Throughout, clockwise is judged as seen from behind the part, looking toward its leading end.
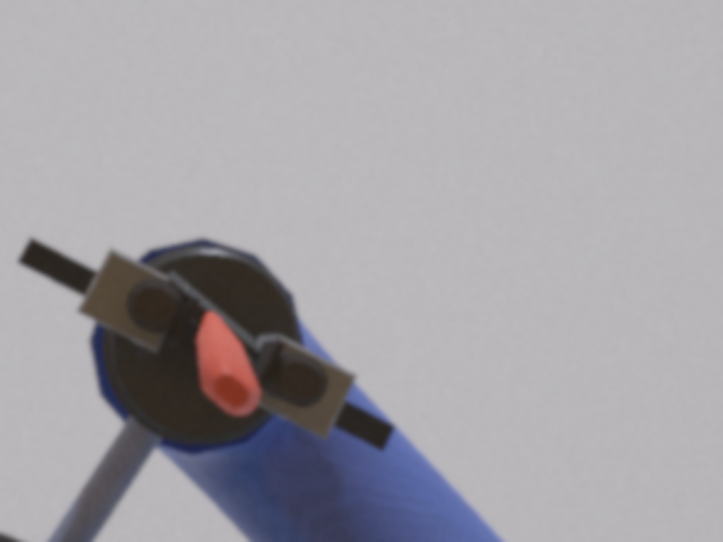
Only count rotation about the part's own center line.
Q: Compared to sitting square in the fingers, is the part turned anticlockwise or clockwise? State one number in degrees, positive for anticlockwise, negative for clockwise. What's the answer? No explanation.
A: 12
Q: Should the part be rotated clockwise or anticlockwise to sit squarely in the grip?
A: clockwise
